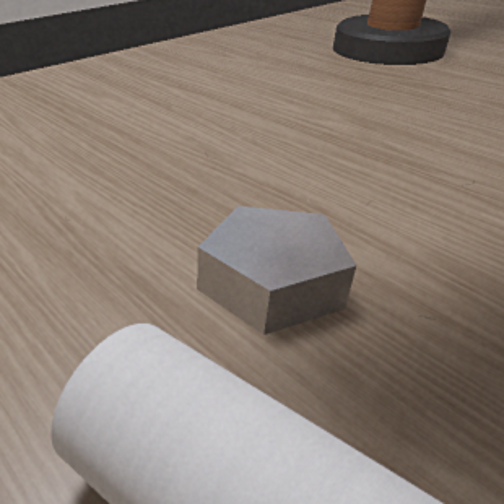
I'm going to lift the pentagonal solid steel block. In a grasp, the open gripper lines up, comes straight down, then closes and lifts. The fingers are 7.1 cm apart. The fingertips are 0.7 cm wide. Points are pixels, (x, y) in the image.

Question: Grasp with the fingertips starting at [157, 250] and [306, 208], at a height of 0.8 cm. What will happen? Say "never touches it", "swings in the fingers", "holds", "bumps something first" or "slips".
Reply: slips
